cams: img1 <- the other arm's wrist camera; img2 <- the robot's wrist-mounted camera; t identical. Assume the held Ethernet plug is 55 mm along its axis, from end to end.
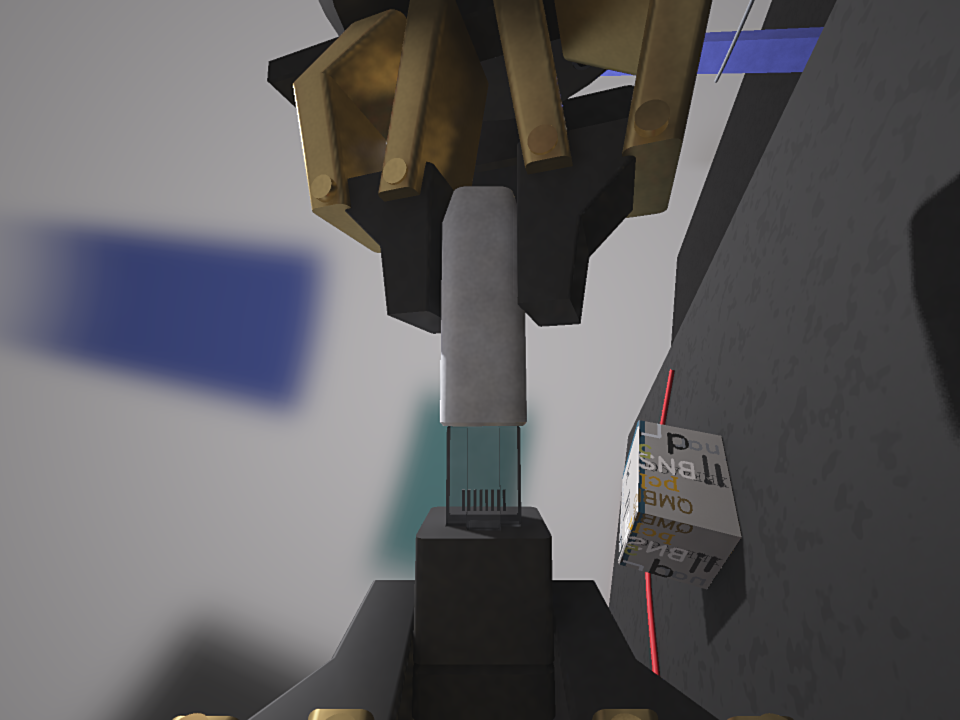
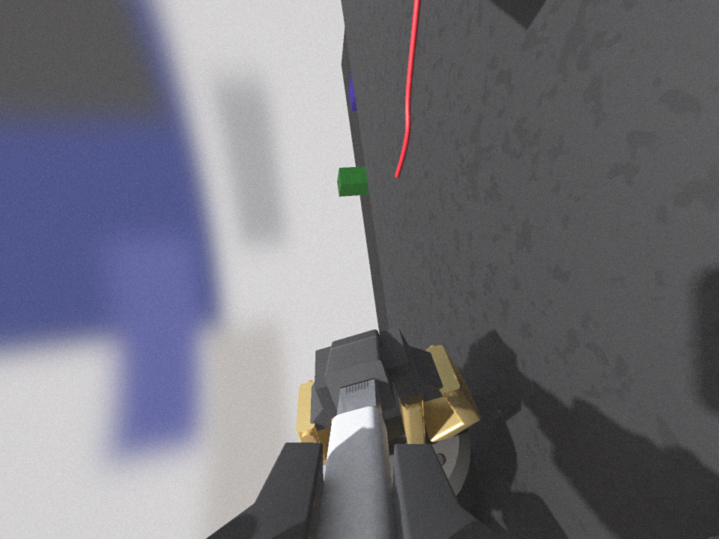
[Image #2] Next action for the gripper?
It's lined up and straight, so slide it straight in.
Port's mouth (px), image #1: (483, 520)
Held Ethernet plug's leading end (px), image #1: (483, 519)
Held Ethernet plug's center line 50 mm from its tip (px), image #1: (483, 225)
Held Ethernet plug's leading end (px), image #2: (360, 392)
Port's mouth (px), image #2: (360, 391)
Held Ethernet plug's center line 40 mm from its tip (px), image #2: (357, 520)
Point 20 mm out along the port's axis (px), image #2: (359, 439)
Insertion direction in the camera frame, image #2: [0.00, -0.23, 0.97]
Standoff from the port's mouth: 0.2 mm
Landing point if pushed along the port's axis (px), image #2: (360, 391)
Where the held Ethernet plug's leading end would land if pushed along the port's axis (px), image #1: (483, 520)
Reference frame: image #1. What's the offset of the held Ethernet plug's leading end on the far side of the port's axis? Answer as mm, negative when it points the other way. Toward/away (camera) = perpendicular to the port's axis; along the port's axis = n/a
-0.1
